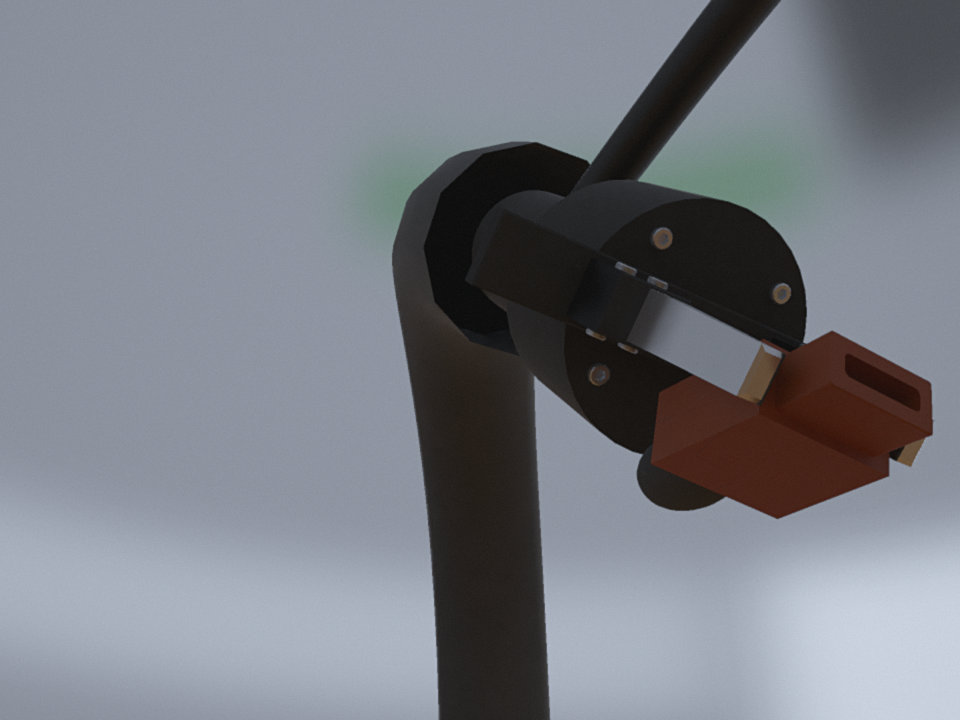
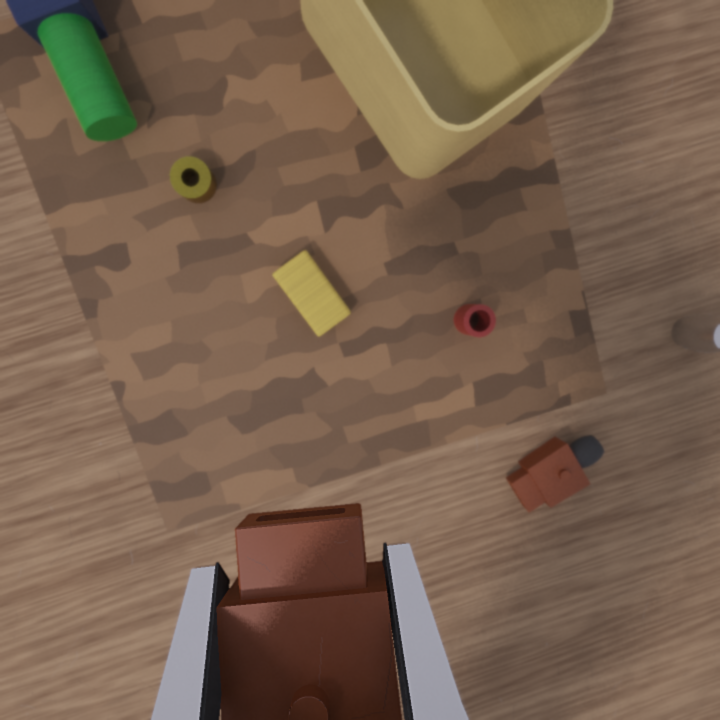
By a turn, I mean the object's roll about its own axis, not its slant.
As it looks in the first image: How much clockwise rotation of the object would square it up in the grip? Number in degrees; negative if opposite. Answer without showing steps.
-4
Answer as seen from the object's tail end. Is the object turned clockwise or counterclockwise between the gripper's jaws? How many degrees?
Counterclockwise, 4 degrees
